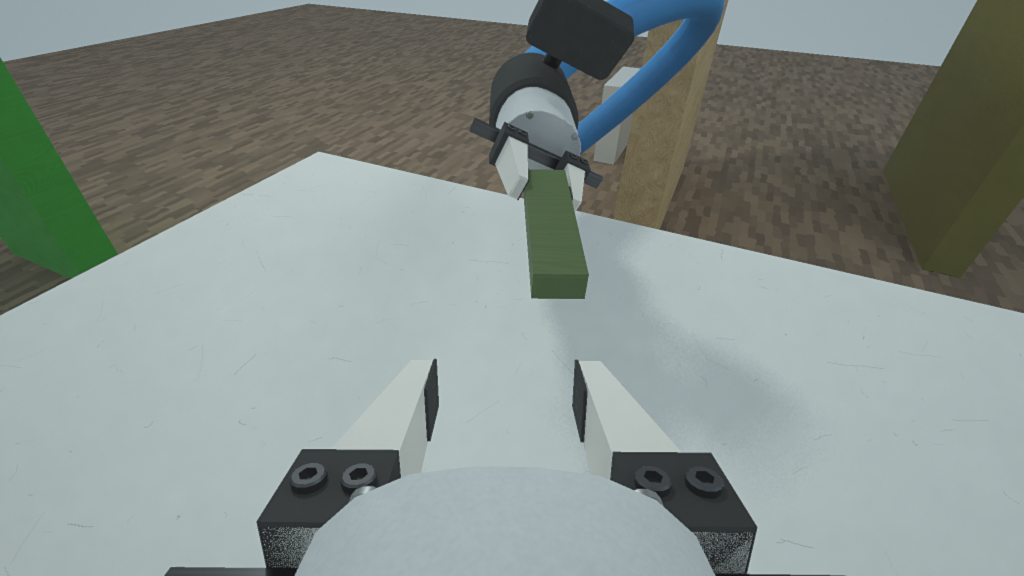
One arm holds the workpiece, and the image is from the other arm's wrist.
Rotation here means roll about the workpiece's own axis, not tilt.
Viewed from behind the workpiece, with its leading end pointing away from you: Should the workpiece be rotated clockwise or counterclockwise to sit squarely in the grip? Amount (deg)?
counterclockwise, 24.4°
